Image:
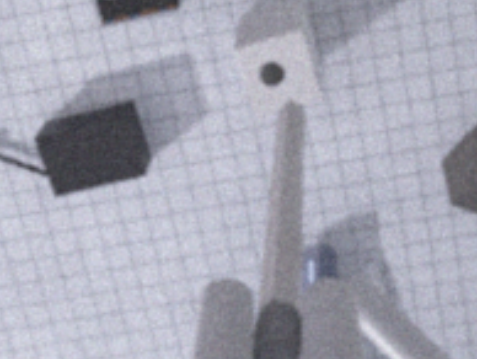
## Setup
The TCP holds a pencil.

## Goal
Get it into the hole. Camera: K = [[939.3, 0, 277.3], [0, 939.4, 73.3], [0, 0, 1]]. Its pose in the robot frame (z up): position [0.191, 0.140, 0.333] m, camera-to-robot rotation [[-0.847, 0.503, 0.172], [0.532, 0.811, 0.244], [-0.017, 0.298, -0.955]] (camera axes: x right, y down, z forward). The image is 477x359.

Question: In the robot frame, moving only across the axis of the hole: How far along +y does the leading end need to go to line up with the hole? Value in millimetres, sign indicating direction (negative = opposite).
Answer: -2.8
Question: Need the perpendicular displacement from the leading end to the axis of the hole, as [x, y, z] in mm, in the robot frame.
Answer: [5.8, -2.8, 0.0]
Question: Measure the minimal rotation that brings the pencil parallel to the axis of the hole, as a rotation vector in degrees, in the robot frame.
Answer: [0, -1, 0]
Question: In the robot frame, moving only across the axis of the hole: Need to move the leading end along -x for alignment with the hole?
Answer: No
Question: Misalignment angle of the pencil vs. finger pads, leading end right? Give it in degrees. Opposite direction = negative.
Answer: 2
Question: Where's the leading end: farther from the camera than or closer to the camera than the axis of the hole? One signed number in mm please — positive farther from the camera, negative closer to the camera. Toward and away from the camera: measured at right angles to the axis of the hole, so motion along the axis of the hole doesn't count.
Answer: -1.0
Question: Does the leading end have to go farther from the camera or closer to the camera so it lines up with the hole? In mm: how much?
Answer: Farther, 1.0 mm
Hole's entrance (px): (272, 74)
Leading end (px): (292, 100)
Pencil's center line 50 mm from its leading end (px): (288, 169)
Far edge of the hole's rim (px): (271, 86)
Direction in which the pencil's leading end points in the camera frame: [0.03, -0.30, 0.95]
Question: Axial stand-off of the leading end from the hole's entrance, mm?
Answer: Can't tell exactly at this size: roughly 18 to 49 mm. A closer look would help.
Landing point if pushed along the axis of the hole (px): (292, 72)
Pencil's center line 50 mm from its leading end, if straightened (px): (291, 169)
